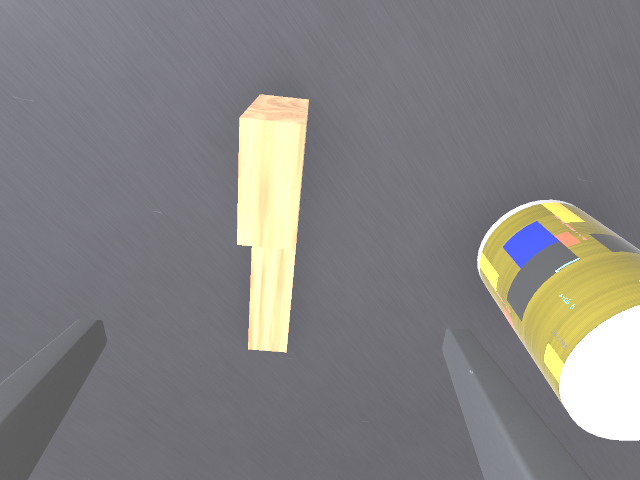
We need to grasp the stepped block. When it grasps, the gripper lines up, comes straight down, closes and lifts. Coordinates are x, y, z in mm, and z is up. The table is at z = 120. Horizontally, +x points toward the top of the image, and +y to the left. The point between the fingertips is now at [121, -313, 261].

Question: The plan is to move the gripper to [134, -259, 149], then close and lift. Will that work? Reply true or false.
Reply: false

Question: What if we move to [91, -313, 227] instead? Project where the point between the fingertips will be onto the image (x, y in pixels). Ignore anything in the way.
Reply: [285, 338]

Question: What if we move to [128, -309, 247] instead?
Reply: [265, 288]

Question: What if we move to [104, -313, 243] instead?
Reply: [282, 340]

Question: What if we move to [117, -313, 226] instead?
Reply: [284, 282]
